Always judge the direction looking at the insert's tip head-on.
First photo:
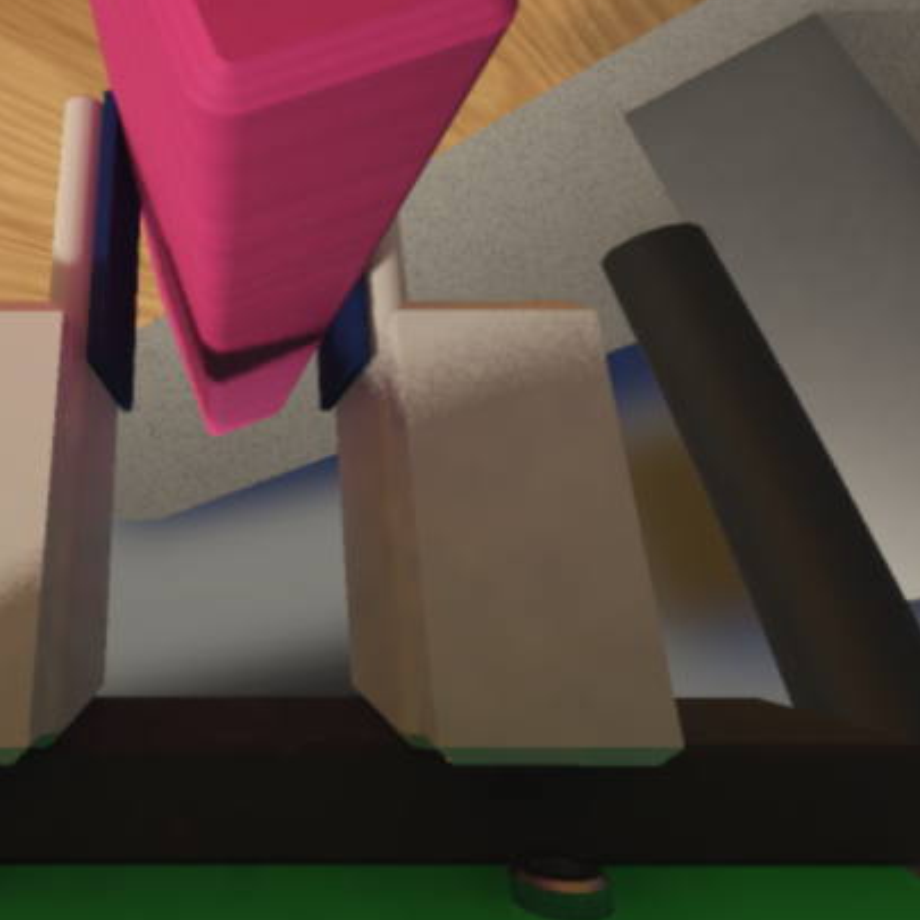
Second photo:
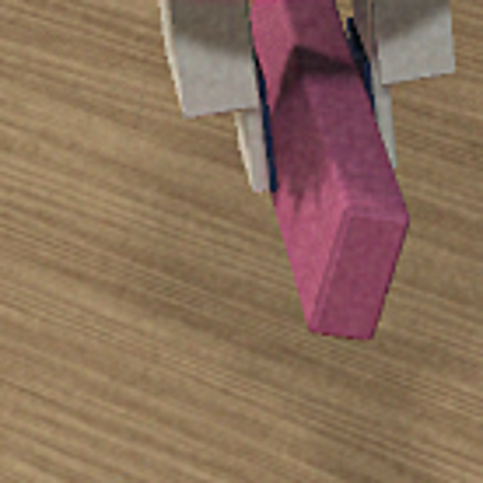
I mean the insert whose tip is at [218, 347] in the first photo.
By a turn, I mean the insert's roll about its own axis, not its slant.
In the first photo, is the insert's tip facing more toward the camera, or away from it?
away
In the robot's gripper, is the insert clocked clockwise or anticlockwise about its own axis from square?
clockwise
